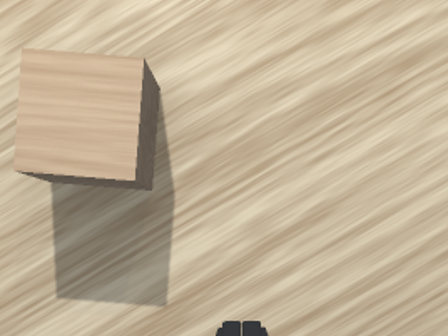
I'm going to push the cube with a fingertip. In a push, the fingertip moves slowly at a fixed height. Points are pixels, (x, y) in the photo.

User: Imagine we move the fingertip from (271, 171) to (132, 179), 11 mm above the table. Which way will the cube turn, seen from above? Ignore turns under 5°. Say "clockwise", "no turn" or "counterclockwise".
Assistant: clockwise
